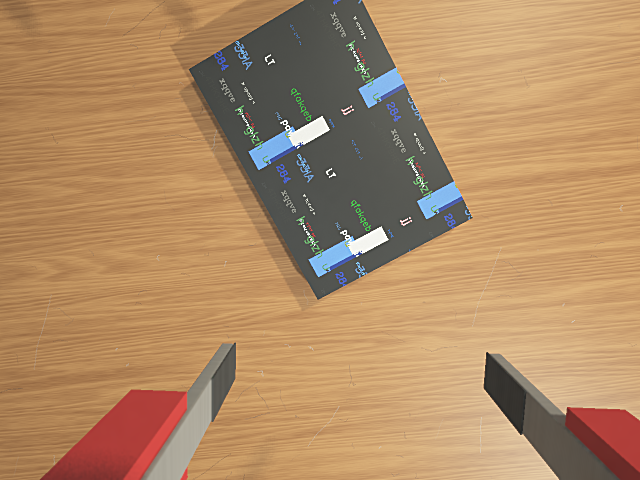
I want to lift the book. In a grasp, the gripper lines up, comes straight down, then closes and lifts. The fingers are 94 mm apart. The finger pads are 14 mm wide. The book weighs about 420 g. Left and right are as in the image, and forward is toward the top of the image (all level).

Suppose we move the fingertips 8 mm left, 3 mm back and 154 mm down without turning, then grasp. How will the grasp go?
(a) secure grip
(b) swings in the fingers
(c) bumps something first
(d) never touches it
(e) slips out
e
